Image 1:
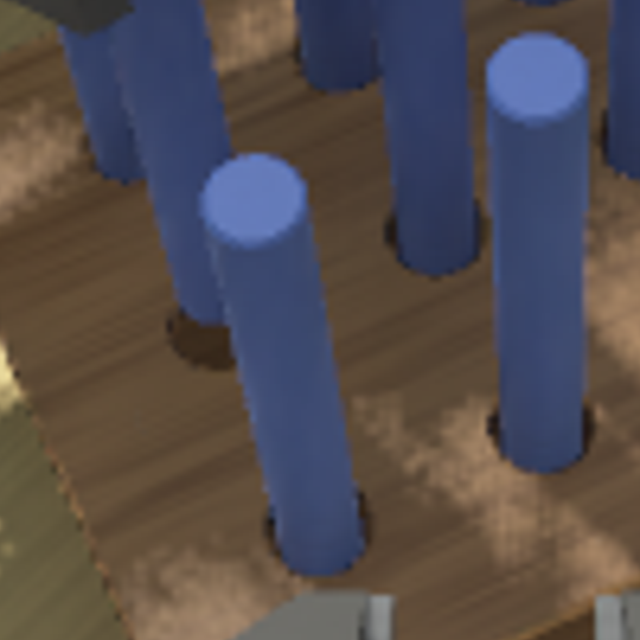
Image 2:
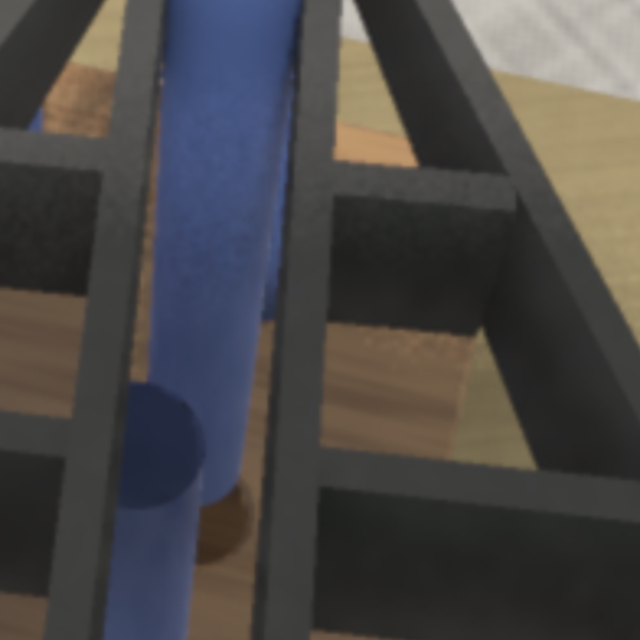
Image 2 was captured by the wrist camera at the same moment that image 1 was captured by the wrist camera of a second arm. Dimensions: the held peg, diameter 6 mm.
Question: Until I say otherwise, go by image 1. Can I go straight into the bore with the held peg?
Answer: Yes. It's lined up and straight, so guide it straight in.
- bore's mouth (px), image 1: (221, 324)
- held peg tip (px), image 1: (217, 289)
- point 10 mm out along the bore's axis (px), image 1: (206, 263)
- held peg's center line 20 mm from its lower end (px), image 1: (187, 155)
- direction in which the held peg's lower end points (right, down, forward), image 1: [0.03, 0.51, 0.86]
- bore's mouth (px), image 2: (191, 509)
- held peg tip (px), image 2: (192, 462)
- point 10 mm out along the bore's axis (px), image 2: (197, 446)
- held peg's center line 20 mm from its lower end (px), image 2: (205, 314)
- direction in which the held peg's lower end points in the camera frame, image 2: [0.07, 0.55, 0.83]
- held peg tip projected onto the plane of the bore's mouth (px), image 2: (188, 502)
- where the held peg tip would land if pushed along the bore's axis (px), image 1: (227, 327)
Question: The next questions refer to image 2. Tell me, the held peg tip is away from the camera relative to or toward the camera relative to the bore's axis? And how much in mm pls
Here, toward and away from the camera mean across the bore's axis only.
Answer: 0 mm
